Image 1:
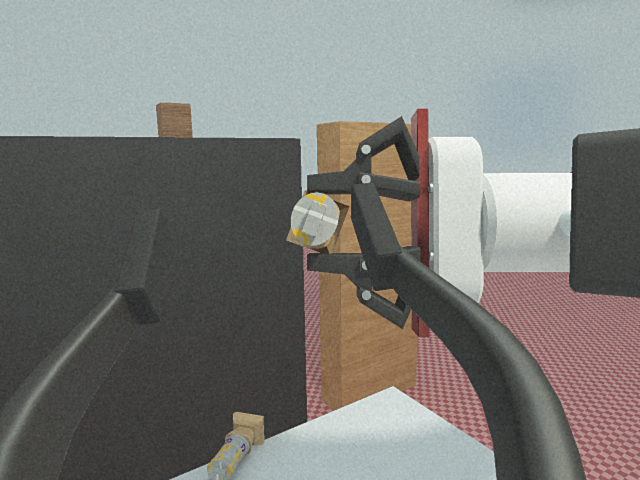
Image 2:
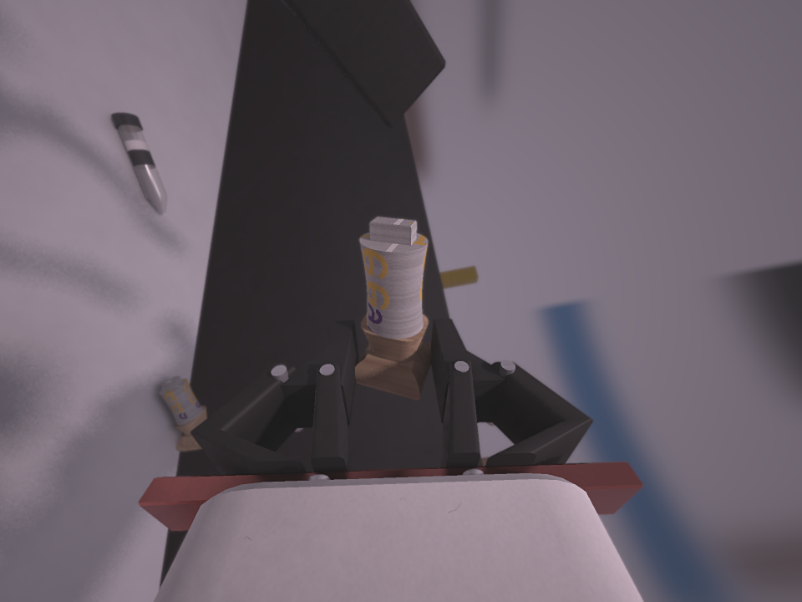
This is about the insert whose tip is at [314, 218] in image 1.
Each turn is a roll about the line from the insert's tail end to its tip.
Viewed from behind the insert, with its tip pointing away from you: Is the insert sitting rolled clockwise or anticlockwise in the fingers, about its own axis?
anticlockwise
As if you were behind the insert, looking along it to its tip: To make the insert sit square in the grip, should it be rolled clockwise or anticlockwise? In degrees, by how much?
20 deg clockwise
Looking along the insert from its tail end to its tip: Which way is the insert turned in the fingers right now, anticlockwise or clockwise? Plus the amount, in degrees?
20 deg anticlockwise
